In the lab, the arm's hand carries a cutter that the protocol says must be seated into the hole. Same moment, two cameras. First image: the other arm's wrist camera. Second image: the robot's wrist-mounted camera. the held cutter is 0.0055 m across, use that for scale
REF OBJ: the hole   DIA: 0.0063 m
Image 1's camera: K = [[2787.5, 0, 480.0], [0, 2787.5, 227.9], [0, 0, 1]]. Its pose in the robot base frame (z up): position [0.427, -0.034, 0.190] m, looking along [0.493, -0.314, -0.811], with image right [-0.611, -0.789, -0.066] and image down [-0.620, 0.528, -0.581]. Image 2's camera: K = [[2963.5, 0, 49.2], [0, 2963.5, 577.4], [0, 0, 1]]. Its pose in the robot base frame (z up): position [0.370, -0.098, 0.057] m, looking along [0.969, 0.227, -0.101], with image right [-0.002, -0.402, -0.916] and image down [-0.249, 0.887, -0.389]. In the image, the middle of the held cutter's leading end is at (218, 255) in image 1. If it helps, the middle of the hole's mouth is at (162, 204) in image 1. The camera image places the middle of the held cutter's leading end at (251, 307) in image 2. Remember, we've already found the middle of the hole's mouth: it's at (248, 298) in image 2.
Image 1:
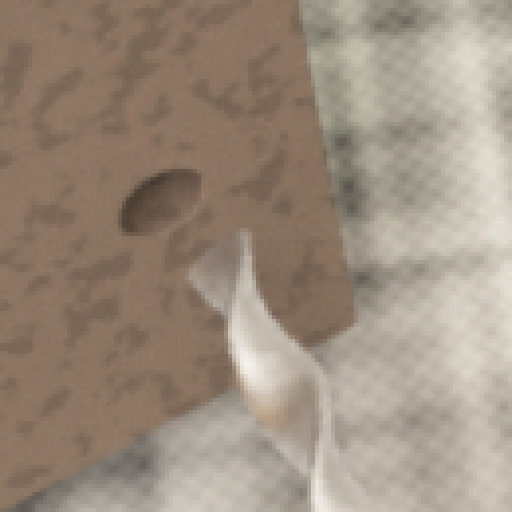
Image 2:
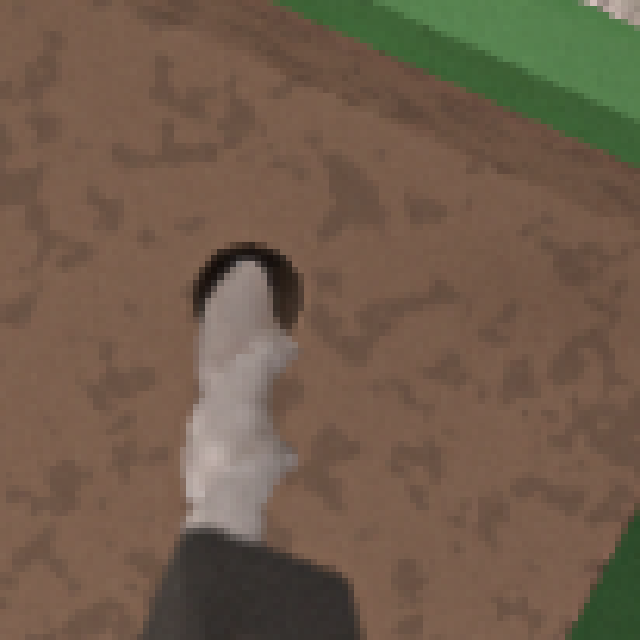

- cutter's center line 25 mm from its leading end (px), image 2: (238, 500)
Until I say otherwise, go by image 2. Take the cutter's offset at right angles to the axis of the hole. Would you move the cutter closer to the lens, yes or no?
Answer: No
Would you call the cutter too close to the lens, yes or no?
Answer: Yes
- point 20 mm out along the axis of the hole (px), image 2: (254, 405)
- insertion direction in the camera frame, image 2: [0.05, -0.36, 0.93]
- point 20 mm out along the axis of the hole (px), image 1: (299, 410)
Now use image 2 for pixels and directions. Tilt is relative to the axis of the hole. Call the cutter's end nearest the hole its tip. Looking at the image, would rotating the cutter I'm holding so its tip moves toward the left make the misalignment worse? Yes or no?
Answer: No
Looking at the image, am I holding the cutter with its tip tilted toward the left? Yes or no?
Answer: No
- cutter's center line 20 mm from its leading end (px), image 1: (332, 483)
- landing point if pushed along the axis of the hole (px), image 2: (249, 276)
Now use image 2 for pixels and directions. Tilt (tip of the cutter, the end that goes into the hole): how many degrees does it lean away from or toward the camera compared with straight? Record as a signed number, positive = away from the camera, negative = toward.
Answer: -5°
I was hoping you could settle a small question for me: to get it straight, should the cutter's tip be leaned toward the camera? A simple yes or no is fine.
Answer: No
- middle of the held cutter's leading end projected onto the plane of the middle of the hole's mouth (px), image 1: (176, 192)
